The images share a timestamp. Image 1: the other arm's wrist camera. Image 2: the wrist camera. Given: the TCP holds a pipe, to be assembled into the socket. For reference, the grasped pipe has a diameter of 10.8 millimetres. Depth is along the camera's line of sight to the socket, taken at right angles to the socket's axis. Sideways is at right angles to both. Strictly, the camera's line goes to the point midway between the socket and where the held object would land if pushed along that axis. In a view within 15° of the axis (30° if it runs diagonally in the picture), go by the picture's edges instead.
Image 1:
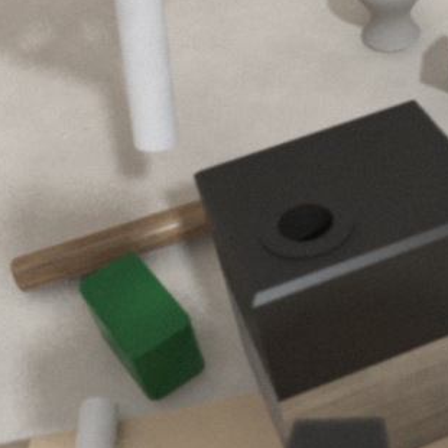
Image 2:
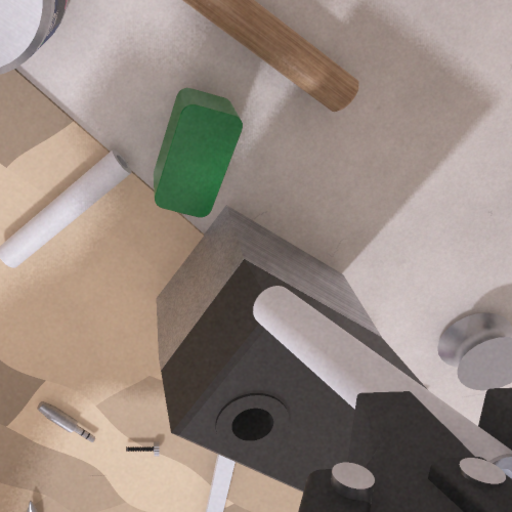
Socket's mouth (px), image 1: [305, 222]
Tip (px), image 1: [156, 142]
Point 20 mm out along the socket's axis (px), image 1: [291, 150]
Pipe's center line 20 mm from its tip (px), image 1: [146, 62]
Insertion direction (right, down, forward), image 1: [0.14, 0.74, 0.65]
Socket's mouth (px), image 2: [252, 424]
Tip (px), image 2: [272, 305]
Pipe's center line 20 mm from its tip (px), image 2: [321, 344]
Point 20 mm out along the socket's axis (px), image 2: [271, 476]
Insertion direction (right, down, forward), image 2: [-0.04, -0.44, 0.90]
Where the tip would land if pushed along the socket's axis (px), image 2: [264, 292]
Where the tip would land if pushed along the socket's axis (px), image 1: [164, 166]

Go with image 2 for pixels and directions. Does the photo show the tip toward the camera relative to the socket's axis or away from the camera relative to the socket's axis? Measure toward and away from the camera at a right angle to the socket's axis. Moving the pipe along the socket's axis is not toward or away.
Toward

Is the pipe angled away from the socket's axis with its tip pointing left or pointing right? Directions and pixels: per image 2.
Left
